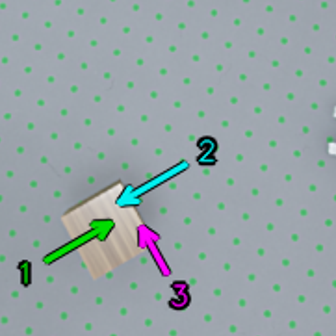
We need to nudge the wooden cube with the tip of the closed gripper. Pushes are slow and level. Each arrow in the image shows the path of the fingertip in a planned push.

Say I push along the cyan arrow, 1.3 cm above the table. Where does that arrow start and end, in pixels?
From (185, 164) to (120, 202)

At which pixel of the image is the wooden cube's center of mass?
(107, 226)

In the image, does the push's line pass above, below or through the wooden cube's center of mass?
Above it

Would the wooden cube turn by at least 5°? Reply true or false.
true
